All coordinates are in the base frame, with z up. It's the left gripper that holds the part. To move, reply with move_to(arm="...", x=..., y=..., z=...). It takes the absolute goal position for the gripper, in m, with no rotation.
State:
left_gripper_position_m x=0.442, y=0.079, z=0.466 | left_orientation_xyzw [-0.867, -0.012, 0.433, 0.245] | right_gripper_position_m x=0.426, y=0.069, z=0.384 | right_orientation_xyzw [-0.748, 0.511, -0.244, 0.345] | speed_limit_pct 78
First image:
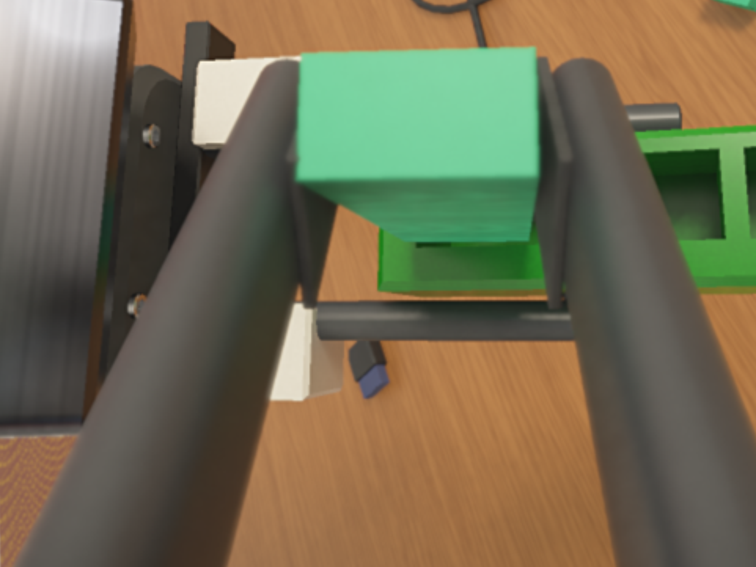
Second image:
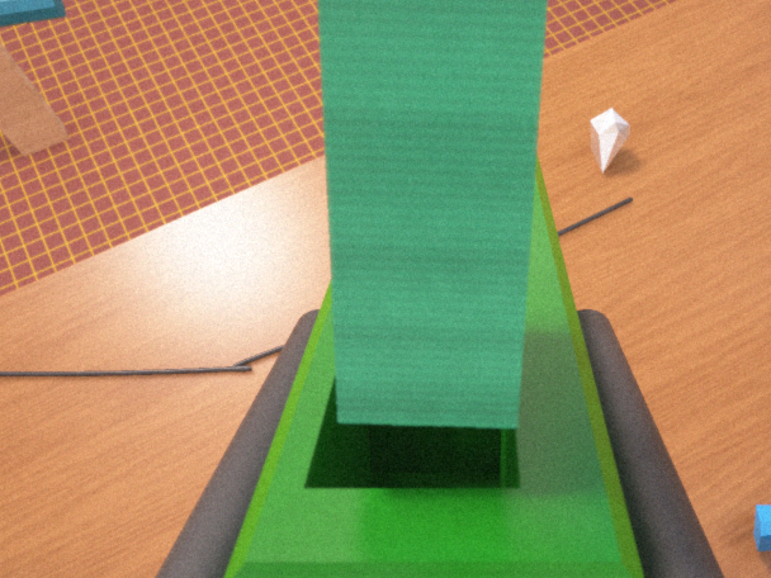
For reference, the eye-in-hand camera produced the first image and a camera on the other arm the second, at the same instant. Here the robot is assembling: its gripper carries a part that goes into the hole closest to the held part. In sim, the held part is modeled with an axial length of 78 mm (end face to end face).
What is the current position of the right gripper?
x=0.426, y=0.069, z=0.384

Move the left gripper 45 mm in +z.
move_to(arm="left", x=0.442, y=0.079, z=0.511)
